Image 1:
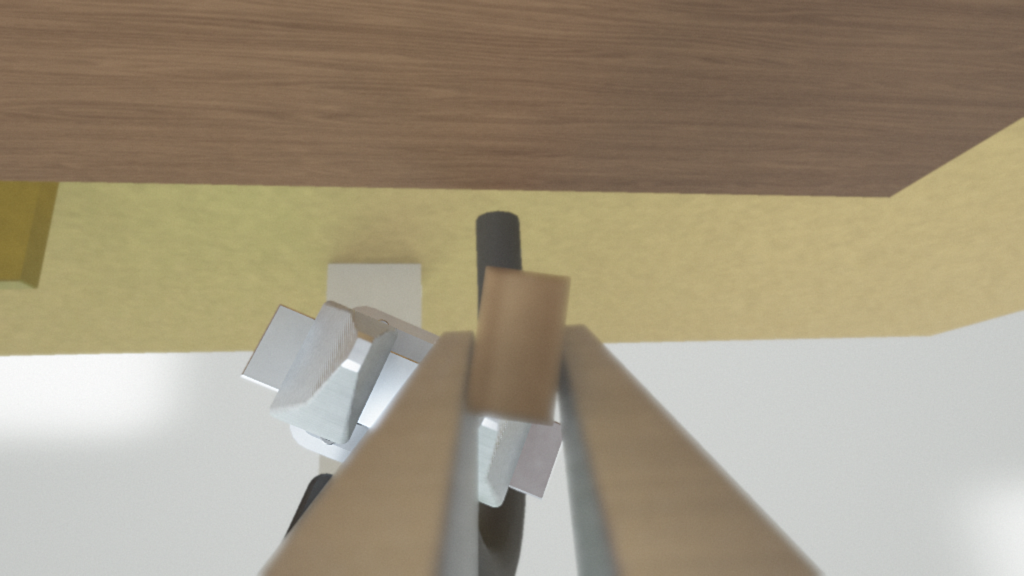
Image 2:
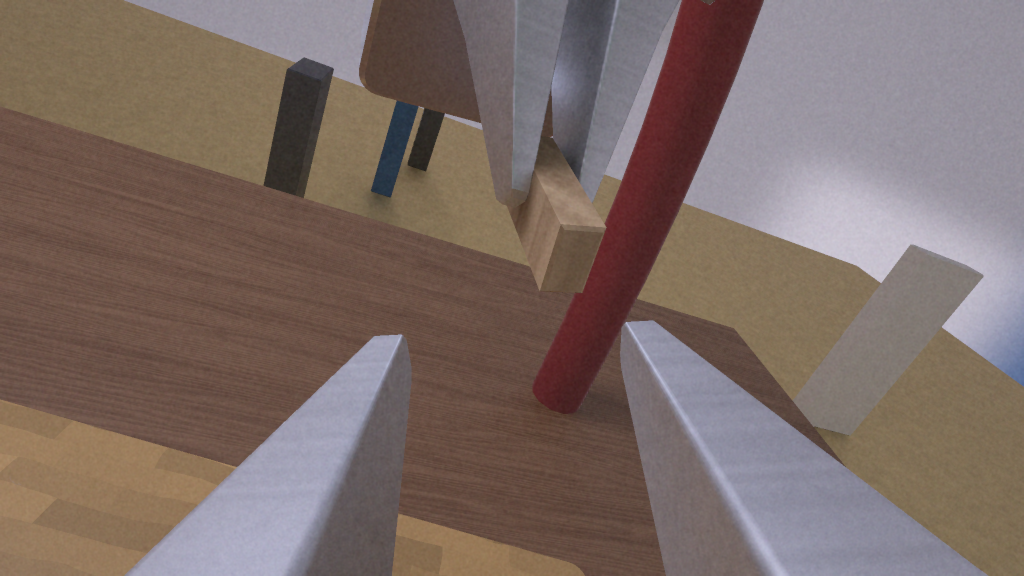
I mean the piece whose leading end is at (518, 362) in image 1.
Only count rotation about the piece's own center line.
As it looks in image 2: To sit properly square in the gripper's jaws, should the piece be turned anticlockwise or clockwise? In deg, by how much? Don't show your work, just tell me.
clockwise, 11 degrees
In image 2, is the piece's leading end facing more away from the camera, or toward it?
toward
